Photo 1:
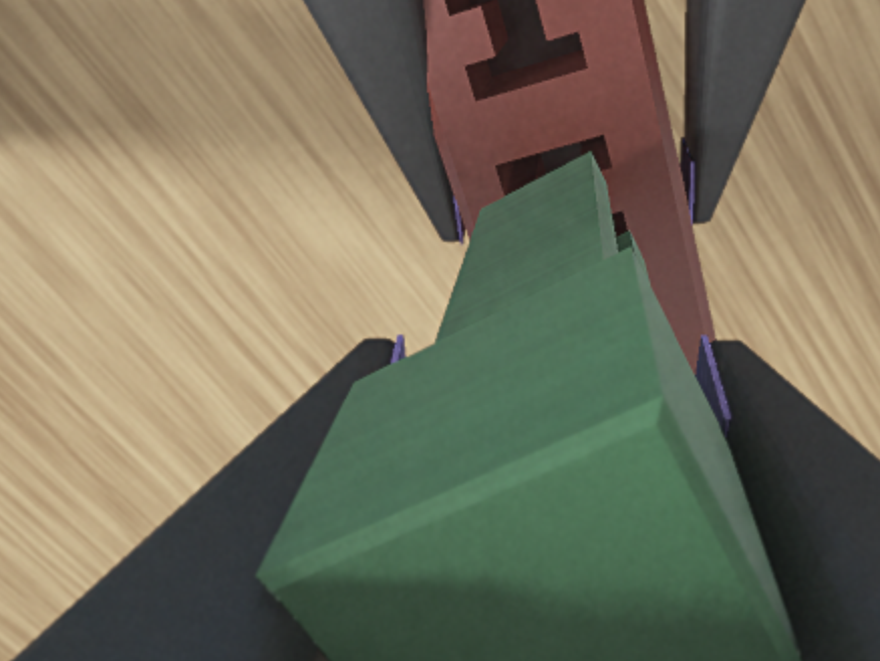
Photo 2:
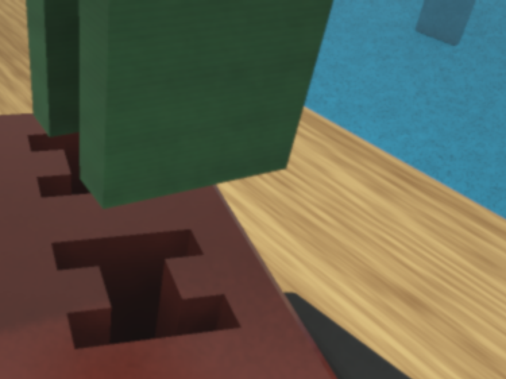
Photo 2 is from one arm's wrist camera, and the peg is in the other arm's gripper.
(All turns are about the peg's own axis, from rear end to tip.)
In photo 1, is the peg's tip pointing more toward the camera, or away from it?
away
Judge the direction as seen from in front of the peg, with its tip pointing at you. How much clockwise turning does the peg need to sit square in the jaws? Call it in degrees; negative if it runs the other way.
-28
